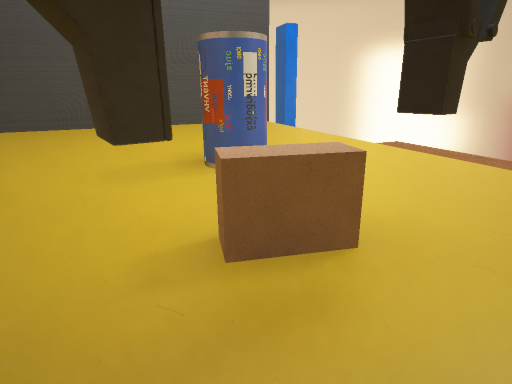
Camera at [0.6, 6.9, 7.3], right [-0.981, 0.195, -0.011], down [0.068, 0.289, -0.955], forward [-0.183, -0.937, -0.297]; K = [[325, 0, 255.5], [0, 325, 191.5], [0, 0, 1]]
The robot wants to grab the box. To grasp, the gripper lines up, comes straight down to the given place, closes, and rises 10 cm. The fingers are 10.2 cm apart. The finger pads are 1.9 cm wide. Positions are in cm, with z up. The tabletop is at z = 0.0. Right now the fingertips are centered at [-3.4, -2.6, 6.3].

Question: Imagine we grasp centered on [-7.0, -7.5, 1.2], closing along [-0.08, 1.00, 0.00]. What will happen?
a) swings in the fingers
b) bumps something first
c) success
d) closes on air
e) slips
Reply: c
